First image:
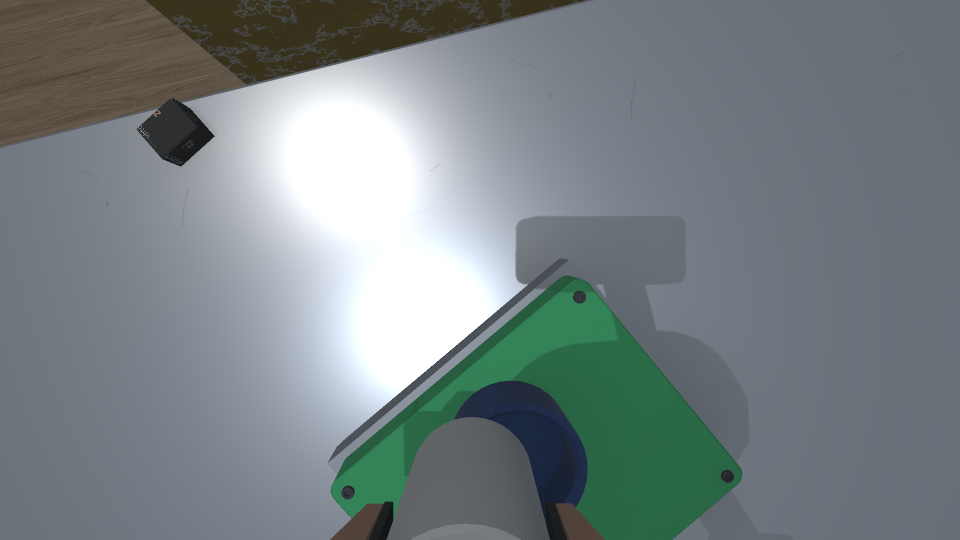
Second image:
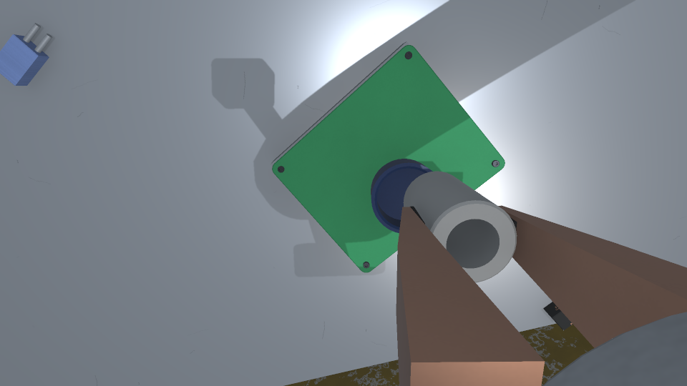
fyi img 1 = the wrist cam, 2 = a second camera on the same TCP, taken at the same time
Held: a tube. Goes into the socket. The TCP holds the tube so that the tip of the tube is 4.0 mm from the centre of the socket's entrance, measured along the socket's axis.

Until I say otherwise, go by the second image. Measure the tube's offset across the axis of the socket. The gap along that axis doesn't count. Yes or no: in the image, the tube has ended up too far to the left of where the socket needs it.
No

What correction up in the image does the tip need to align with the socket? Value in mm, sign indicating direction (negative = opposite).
0.5

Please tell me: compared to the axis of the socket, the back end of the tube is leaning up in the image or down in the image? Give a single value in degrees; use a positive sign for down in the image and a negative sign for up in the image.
3

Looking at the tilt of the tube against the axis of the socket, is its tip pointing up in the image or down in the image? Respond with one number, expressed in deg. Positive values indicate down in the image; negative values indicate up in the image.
-3

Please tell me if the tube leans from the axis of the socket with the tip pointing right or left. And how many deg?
left, 3 degrees
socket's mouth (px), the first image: (519, 471)
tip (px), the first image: (471, 477)
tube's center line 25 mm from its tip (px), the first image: (470, 524)
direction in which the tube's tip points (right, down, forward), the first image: [0.00, 0.00, 1.00]
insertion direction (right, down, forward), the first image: [-0.05, -0.06, 1.00]
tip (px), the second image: (434, 201)
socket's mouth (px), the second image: (407, 199)
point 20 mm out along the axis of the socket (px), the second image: (412, 207)
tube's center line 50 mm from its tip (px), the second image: (465, 236)
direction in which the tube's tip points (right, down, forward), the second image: [0.01, -0.25, 0.97]
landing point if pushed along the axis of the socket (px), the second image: (433, 200)
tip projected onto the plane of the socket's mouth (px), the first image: (471, 470)
